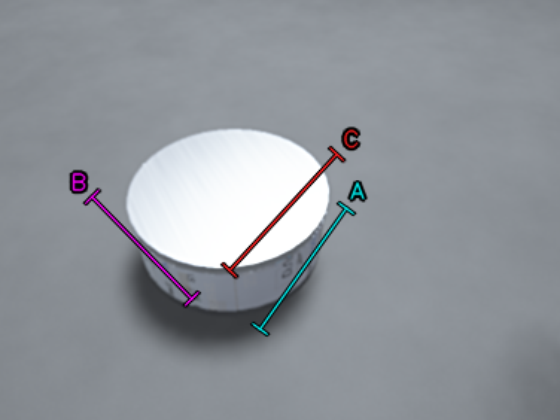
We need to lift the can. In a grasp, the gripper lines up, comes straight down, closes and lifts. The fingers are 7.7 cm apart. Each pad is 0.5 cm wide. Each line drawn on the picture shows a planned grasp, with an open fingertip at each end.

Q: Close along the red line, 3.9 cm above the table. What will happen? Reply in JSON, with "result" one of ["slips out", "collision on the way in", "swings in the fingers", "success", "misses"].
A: {"result": "misses"}
